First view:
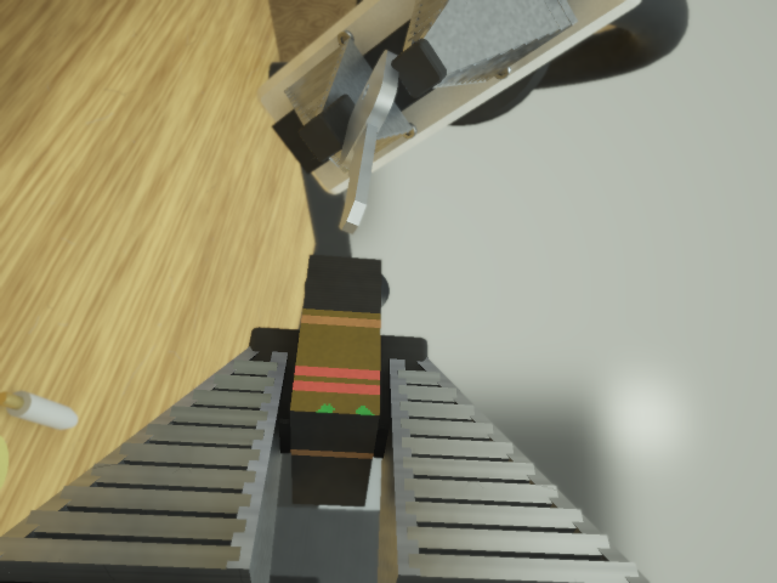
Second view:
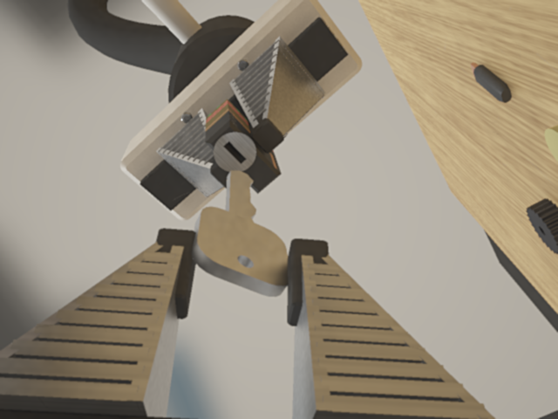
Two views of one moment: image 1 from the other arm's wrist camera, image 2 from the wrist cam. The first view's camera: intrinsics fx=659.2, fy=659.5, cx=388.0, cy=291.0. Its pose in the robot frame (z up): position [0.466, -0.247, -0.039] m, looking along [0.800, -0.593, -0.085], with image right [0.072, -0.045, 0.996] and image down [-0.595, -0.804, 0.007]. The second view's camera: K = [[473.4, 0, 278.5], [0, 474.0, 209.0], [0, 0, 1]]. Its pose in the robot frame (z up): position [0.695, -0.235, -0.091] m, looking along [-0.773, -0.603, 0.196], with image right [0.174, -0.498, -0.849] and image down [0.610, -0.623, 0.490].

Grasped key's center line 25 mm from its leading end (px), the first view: [362, 150]
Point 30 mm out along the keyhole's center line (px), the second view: [239, 189]
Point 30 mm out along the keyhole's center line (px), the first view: [353, 181]
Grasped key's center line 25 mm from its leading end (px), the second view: [241, 215]
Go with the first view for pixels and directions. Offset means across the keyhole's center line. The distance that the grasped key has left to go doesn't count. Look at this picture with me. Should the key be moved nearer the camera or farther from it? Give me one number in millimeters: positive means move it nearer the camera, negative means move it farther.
+1.5 mm
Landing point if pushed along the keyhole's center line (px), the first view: [345, 296]
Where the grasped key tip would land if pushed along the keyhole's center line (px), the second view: [238, 155]
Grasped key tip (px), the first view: [349, 228]
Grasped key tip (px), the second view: [241, 175]
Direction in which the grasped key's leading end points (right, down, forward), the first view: [-0.07, 0.73, -0.68]
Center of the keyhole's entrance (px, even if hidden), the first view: [346, 290]
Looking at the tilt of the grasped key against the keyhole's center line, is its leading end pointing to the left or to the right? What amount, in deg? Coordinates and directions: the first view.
4° left
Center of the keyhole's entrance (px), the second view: [235, 152]
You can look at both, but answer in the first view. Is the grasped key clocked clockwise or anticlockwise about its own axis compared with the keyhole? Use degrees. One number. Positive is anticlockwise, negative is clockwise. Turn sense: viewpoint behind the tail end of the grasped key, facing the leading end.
21
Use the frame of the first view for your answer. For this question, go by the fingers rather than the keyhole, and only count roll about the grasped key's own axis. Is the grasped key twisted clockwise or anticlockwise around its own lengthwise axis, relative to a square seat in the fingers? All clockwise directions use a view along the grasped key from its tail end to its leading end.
Clockwise
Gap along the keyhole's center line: 17.7 mm
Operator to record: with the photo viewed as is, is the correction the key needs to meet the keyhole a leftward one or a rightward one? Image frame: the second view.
Leftward
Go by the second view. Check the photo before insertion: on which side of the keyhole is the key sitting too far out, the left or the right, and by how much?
The right, 1.0 mm
